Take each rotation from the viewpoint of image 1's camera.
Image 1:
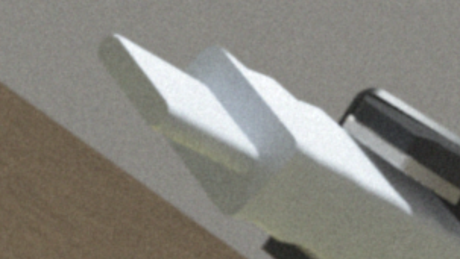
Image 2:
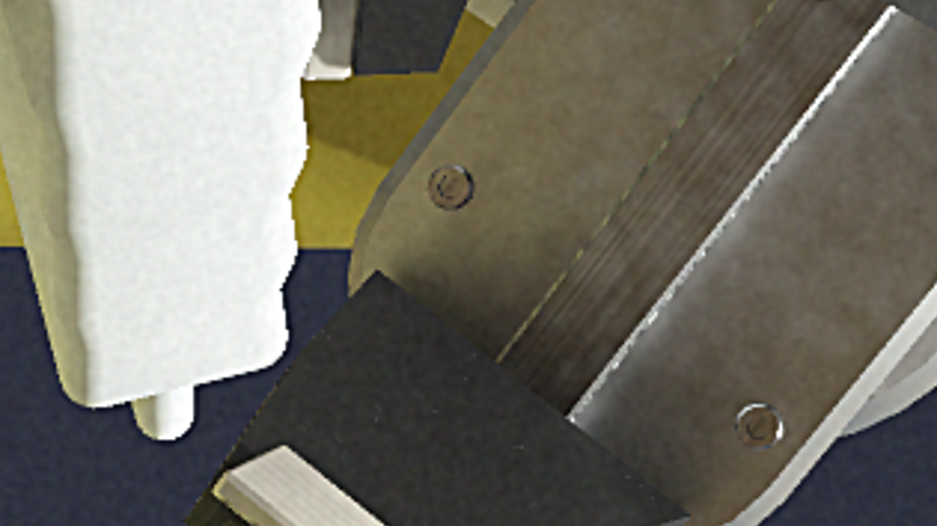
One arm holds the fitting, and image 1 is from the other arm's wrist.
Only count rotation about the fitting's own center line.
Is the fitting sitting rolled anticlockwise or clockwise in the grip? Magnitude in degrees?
clockwise, 12°
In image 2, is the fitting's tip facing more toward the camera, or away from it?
away
